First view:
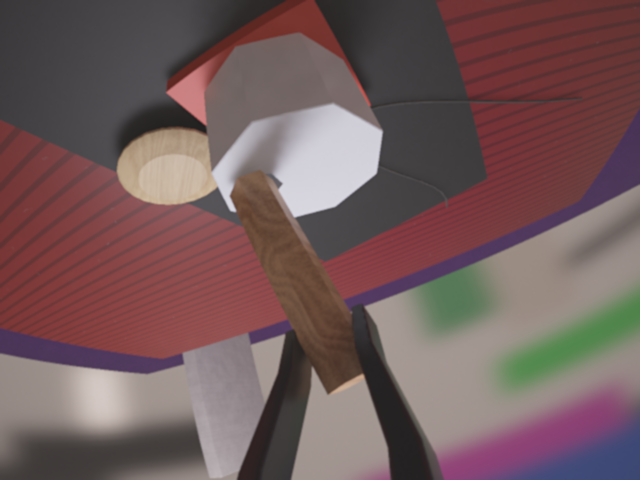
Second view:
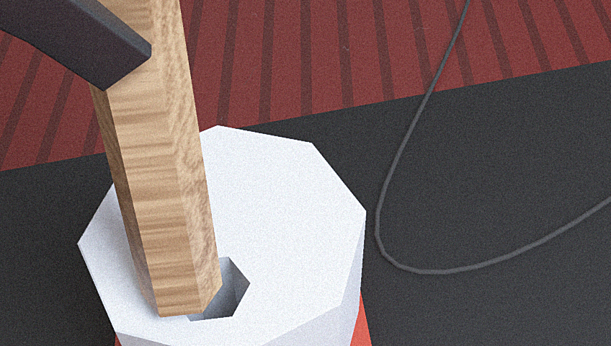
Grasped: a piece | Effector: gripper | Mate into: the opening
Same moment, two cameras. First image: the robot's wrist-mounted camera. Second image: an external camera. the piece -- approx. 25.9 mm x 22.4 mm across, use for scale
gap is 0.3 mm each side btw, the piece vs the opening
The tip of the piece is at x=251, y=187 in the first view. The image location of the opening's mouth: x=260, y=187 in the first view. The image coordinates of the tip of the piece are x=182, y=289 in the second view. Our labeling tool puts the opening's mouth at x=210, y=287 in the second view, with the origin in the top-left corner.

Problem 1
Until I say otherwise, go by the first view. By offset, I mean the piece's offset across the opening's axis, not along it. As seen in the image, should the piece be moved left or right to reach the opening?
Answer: Right
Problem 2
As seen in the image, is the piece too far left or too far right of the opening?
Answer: Too far left
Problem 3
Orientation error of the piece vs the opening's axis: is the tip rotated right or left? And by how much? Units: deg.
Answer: left, 12°
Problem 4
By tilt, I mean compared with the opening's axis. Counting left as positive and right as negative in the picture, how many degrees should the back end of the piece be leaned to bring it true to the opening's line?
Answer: 12°
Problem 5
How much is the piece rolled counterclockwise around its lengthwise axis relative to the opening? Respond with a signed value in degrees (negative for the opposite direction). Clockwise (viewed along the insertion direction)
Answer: 0
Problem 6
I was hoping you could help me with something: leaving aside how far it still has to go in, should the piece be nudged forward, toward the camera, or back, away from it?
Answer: back
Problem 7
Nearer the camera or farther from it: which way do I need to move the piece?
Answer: Farther from it.
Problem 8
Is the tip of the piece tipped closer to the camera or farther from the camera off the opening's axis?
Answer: farther
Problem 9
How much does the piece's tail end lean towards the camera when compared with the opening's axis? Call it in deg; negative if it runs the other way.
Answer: 6
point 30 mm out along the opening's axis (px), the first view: x=271, y=232
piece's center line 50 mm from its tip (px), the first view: x=288, y=259
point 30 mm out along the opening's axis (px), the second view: x=197, y=233
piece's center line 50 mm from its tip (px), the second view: x=156, y=161
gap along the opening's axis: 3.7 mm
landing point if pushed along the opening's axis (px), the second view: x=183, y=295
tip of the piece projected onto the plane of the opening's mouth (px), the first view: x=250, y=182
